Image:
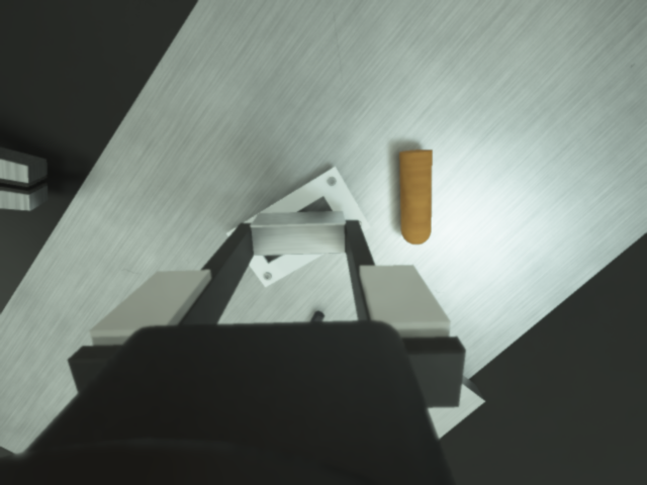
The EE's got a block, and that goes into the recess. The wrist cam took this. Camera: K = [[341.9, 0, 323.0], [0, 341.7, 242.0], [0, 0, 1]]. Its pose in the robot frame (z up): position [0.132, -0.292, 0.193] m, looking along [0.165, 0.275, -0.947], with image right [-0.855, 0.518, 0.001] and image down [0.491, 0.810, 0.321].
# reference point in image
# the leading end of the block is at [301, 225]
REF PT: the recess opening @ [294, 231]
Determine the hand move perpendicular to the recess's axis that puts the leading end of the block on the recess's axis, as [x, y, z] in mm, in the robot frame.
[5.1, 0.9, 0.0]
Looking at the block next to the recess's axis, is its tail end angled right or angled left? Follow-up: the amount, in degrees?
0 deg
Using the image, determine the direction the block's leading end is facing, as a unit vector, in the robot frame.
[0.00, 0.00, -1.00]
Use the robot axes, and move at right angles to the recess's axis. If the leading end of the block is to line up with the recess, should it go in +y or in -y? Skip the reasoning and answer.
+y
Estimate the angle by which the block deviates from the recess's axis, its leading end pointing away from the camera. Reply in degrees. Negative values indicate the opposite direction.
0
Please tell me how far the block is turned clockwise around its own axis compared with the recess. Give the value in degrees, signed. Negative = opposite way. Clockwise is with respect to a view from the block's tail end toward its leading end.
30
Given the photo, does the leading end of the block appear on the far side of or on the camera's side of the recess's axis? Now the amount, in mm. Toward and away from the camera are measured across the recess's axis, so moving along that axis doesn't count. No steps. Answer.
Camera's side, 4.3 mm
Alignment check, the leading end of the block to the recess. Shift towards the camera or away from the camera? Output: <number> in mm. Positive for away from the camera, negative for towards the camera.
4.3
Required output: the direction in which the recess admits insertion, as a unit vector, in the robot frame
[0.00, 0.00, -1.00]
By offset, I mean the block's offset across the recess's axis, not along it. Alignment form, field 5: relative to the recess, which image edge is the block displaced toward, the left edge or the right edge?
Right edge
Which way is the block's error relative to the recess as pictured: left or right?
Right
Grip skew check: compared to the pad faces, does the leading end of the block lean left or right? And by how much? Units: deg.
0 deg
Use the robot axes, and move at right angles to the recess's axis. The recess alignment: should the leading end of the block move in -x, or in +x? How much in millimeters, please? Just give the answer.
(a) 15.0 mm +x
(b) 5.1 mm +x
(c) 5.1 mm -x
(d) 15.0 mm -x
b
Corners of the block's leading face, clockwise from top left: [260, 214], [341, 211], [341, 236], [262, 238]
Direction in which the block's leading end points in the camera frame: [0.00, -0.32, 0.95]
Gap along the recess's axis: 0.2 mm
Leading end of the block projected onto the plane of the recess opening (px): [301, 225]
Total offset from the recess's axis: 5.2 mm
